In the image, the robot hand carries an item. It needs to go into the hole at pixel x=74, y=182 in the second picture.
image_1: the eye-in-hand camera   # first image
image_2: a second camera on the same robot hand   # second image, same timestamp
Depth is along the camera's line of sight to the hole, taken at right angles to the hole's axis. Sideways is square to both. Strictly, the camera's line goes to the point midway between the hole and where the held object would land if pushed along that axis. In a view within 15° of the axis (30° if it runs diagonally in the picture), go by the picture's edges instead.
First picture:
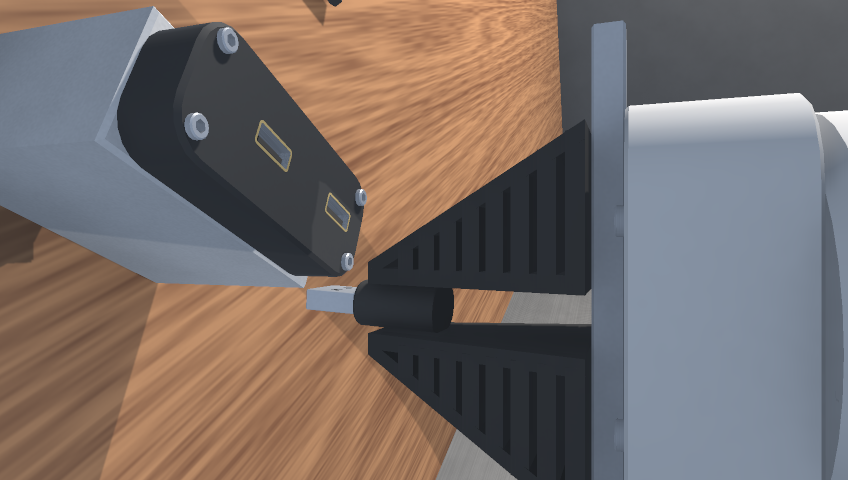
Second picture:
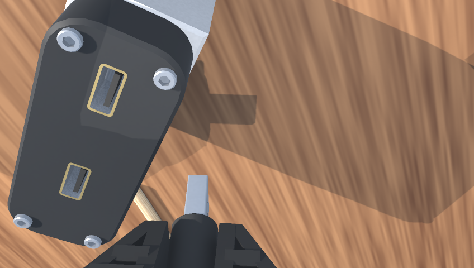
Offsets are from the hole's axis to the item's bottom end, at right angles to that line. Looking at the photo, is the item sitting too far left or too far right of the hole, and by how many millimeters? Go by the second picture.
Too far right, 30 mm
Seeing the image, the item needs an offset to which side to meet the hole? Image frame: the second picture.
The left
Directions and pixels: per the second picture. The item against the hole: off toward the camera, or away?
toward the camera
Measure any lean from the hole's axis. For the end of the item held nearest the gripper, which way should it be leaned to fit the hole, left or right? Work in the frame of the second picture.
left
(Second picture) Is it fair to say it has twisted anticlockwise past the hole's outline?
Yes
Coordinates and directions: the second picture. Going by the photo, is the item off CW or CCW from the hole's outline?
It's off 24.7° CCW.
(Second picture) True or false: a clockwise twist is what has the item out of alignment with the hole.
False
